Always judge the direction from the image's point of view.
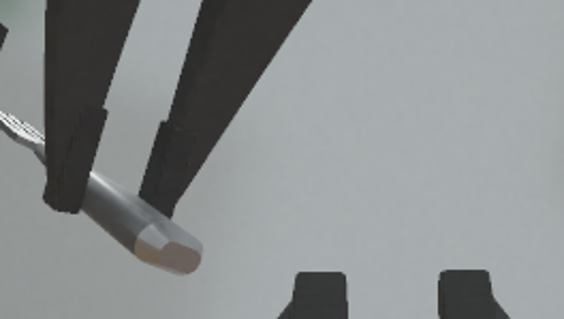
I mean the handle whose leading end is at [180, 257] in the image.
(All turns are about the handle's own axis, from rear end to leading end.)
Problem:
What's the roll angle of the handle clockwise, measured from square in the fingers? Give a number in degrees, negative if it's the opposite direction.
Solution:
12
